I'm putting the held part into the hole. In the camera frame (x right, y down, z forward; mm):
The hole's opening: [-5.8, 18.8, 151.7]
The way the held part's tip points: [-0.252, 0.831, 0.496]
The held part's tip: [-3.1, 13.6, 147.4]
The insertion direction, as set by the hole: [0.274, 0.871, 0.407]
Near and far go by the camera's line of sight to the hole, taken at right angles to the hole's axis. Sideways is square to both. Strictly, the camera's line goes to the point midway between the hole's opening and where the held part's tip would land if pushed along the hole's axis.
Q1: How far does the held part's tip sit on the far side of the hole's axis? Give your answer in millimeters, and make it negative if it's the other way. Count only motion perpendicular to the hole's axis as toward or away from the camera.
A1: -2.5
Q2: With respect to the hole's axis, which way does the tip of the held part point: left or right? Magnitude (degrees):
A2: Left, 28°
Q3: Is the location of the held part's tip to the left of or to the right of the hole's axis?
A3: Right
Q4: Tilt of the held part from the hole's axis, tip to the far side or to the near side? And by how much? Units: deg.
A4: Far side, 13°
